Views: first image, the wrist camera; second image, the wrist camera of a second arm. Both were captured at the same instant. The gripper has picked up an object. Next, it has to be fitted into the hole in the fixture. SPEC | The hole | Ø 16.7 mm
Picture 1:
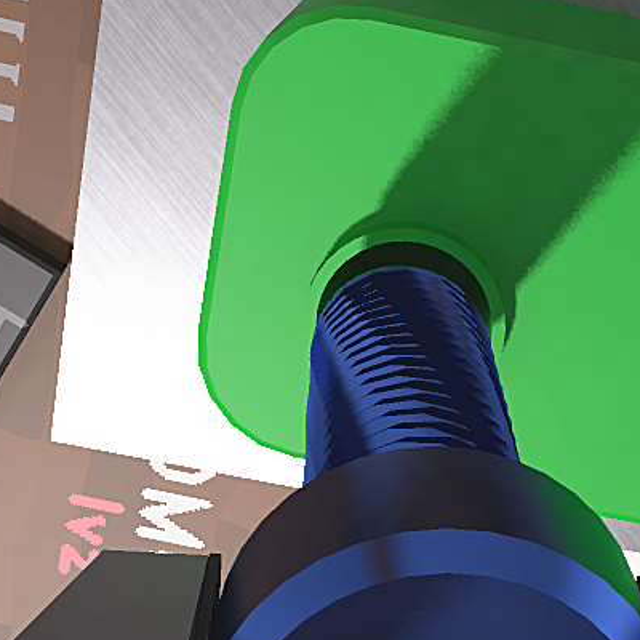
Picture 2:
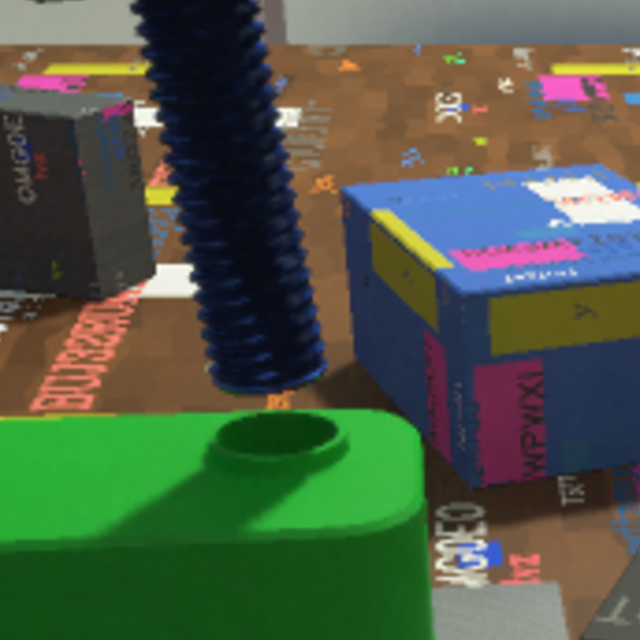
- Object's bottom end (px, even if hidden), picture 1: (399, 346)
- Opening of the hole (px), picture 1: (404, 326)
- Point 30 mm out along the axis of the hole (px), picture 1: (384, 446)
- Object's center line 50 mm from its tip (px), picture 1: (427, 613)
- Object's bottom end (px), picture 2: (270, 376)
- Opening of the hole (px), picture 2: (276, 433)
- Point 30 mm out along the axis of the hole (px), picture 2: (252, 215)
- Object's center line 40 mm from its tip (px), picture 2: (208, 70)
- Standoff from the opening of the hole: 8.4 mm
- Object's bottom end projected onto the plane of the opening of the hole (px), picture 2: (277, 435)
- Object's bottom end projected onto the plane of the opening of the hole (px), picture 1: (404, 318)
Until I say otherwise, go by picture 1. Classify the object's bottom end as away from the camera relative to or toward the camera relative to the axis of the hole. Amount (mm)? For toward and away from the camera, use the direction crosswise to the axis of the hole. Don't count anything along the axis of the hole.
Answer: Toward, 0.8 mm
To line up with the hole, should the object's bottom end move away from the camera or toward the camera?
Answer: Away
